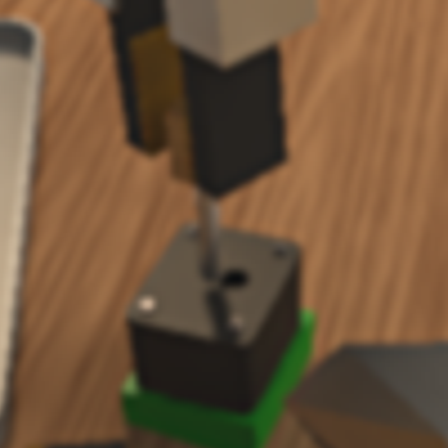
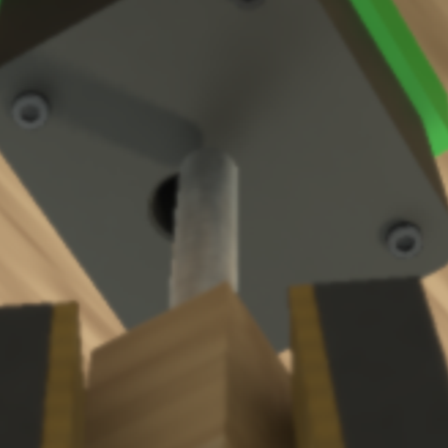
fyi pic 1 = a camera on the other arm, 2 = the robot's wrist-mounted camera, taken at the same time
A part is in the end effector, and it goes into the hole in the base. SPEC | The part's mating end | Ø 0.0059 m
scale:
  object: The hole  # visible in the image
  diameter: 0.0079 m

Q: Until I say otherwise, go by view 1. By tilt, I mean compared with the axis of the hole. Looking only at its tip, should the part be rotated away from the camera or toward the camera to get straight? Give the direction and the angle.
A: Toward the camera, 2°
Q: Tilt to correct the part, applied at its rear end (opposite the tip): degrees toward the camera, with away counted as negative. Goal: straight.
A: -2°
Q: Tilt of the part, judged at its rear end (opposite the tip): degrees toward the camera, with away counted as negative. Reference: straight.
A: 2°
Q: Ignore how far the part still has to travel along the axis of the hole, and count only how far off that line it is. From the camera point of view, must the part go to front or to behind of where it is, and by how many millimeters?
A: To behind, 1.8 mm
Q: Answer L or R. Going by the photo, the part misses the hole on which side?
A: L
